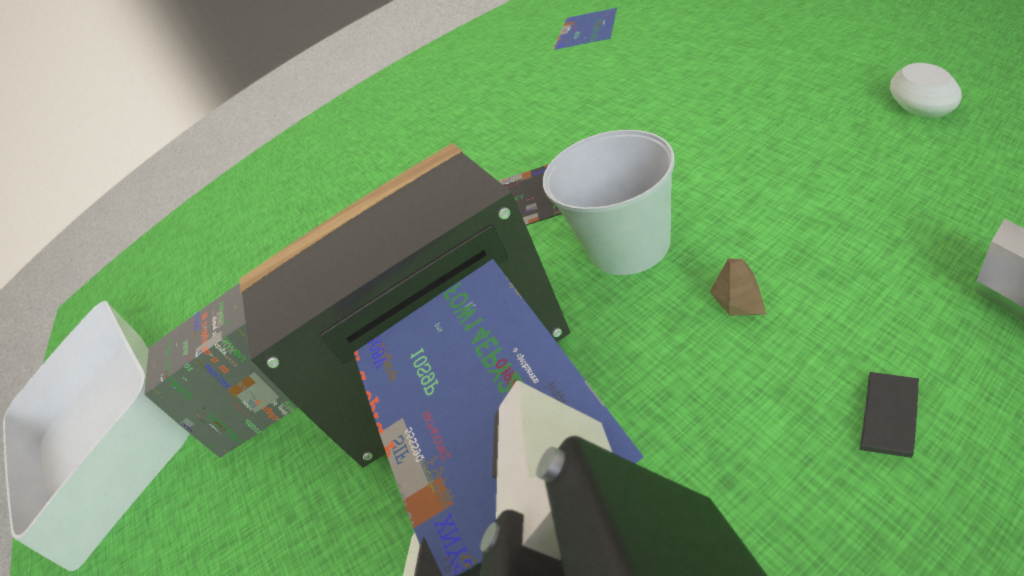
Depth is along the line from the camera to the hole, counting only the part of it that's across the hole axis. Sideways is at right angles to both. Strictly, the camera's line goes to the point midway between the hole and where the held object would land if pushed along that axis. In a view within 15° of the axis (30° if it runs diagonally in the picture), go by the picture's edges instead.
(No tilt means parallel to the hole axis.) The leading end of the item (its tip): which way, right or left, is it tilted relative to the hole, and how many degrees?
Right, 3.3°
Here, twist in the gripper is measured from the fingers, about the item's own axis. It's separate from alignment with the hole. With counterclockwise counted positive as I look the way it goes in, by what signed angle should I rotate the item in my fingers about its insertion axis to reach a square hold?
29.9°
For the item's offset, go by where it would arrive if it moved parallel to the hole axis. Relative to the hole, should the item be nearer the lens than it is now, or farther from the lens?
Farther
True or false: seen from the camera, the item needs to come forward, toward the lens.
False
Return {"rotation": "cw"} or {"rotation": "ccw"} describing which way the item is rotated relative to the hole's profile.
{"rotation": "ccw"}
